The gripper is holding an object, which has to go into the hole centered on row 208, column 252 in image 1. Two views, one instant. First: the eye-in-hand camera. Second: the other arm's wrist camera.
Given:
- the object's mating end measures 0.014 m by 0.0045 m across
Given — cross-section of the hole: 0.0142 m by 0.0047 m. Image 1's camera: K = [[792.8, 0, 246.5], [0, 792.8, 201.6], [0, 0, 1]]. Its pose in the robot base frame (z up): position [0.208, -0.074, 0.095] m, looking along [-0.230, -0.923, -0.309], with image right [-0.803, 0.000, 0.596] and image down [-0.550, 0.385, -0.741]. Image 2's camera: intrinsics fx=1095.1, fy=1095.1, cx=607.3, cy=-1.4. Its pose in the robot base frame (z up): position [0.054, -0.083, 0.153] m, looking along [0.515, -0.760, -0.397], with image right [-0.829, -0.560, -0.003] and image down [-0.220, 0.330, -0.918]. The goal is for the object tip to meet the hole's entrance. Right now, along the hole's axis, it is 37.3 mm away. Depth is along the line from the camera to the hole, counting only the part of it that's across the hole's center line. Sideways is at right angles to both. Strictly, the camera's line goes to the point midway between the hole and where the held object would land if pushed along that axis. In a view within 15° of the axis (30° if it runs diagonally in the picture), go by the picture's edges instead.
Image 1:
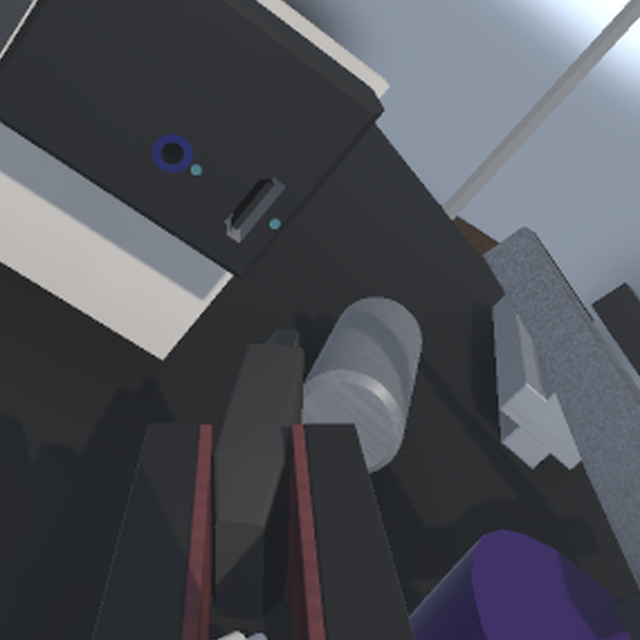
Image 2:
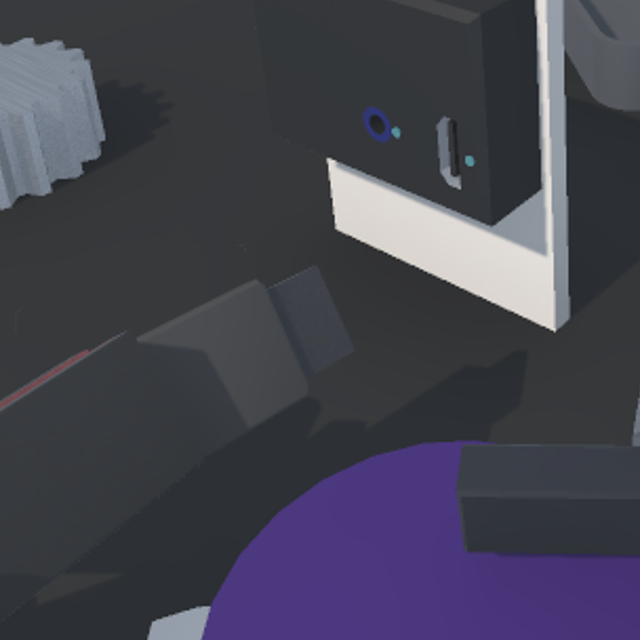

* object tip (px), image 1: [280, 372]
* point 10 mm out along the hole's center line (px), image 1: [252, 230]
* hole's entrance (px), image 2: [448, 152]
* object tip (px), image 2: [331, 308]
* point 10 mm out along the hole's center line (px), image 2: [409, 177]
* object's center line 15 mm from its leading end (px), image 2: [240, 358]
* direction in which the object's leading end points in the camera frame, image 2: [0.70, -0.29, 0.66]
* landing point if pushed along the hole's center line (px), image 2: [489, 194]
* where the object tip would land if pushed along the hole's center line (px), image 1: [273, 256]
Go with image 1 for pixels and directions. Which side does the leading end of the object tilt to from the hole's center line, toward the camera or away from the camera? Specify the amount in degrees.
7° away
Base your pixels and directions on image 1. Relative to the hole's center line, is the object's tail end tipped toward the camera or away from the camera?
toward
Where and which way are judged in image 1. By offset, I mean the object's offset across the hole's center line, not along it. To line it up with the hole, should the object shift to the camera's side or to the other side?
the camera's side
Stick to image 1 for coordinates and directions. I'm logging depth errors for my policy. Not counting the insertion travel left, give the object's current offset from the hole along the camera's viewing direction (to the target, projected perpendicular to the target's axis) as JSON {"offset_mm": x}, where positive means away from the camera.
{"offset_mm": 10.1}
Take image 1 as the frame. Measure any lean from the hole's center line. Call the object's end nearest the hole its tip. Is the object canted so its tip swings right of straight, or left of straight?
Right
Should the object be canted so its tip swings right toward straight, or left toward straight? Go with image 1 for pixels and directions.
Left
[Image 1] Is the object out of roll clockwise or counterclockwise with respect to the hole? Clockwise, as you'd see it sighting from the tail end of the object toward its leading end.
counterclockwise
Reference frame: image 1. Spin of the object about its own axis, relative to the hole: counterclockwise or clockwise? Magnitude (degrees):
37° counterclockwise
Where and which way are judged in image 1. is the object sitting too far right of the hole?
yes
